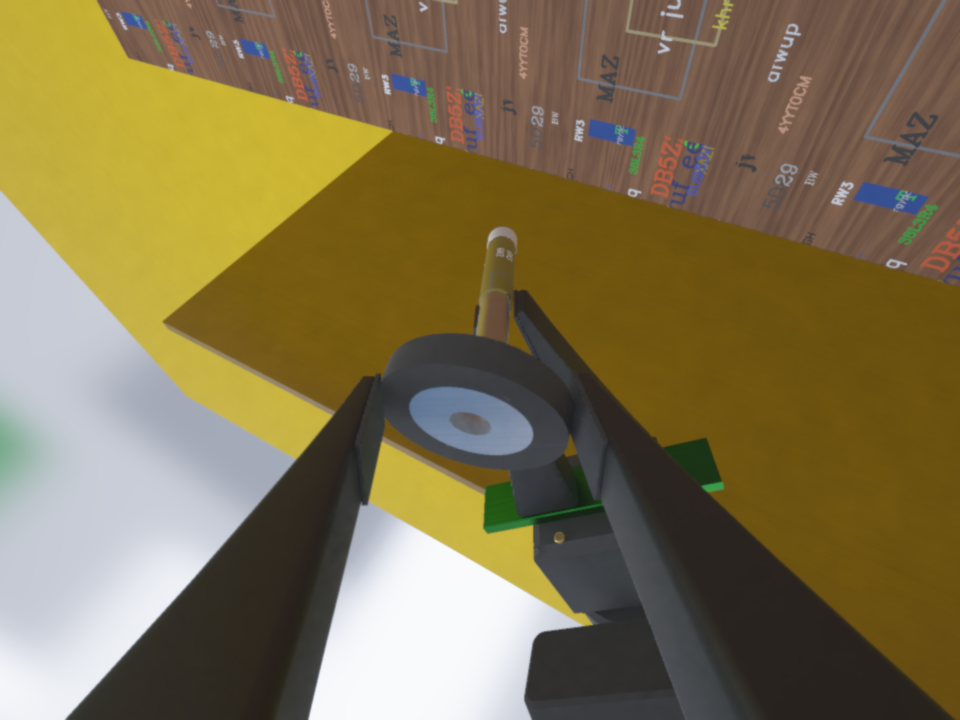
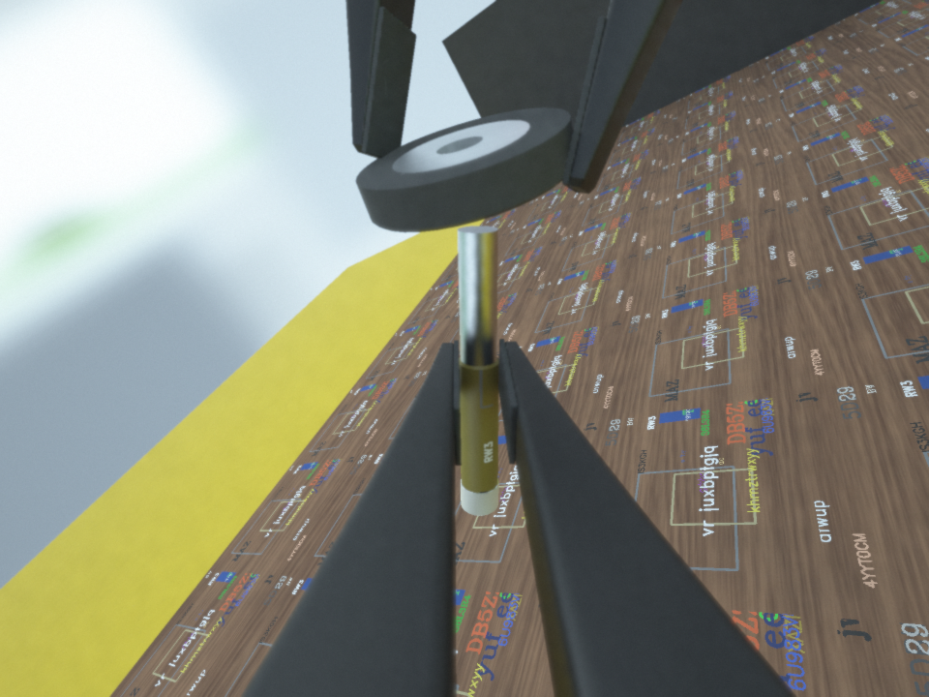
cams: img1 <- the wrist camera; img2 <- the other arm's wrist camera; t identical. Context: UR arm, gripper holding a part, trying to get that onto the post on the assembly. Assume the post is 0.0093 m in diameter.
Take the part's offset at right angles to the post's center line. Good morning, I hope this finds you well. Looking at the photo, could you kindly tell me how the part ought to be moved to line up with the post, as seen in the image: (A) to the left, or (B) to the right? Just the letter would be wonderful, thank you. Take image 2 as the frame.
B
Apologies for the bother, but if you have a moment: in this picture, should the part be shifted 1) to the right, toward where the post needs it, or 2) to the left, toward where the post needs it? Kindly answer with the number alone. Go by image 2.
1
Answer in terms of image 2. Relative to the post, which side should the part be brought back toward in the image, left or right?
Right
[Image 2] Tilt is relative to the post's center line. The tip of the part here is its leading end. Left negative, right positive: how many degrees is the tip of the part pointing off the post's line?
14.5°
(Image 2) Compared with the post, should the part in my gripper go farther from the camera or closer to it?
It should go closer to the camera.
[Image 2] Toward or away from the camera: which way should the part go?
Toward the camera
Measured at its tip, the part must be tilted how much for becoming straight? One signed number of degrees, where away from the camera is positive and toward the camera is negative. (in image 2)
-11.2°
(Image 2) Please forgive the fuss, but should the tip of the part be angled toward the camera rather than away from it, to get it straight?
Yes
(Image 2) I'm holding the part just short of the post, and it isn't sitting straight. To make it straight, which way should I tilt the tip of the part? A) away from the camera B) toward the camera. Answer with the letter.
B
